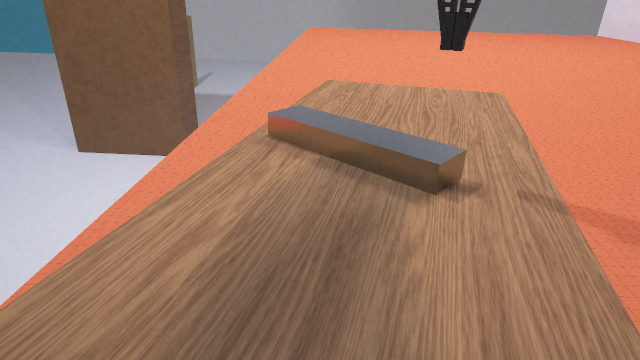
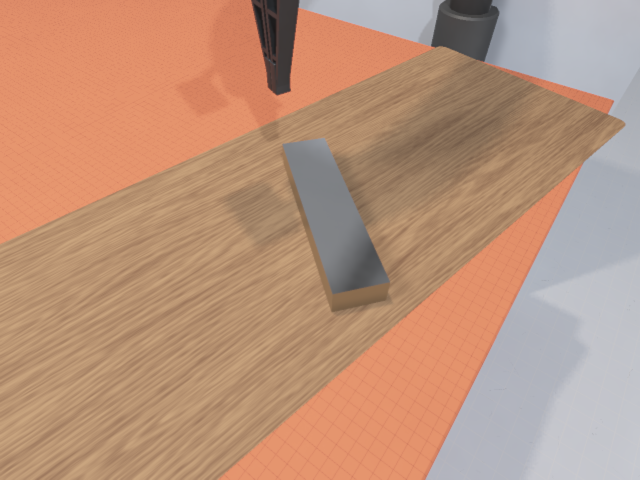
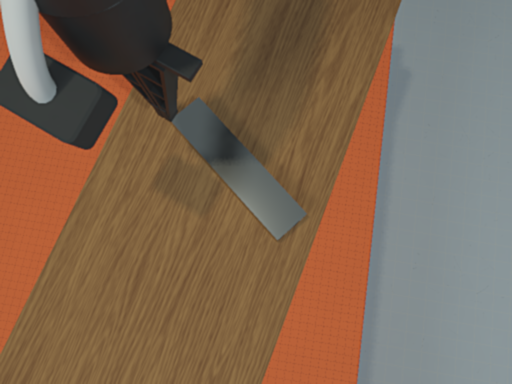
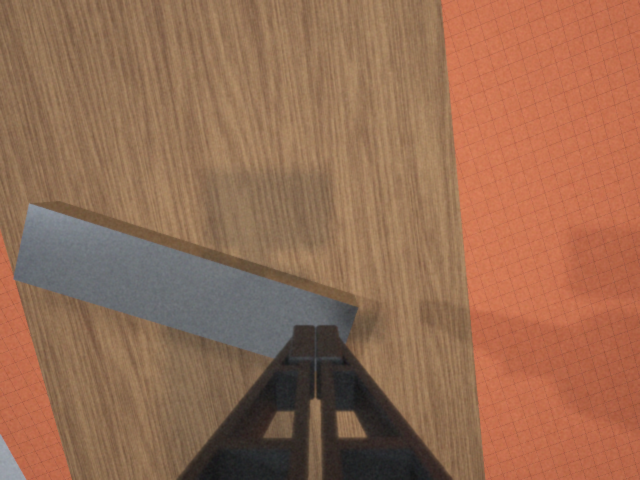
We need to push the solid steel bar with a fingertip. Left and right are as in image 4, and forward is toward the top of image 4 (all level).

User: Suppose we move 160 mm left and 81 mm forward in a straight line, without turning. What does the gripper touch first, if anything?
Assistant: Nothing
